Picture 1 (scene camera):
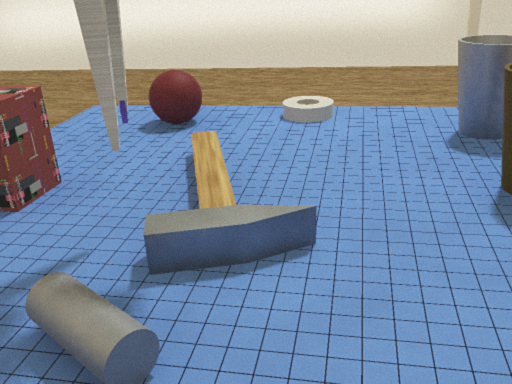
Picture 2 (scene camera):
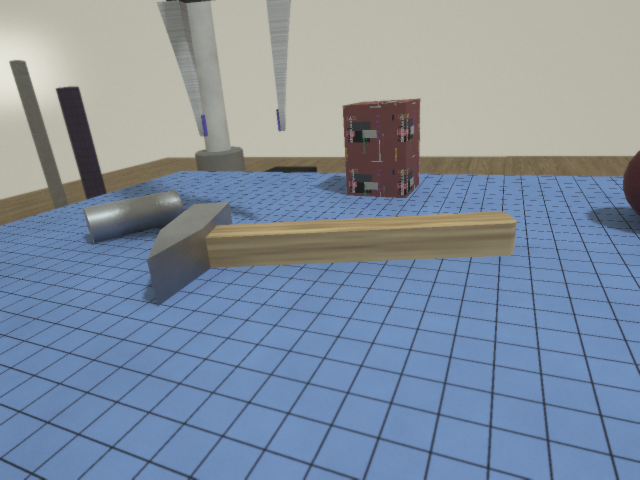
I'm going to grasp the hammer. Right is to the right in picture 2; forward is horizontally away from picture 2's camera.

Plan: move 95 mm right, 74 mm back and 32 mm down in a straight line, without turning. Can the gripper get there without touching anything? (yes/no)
yes
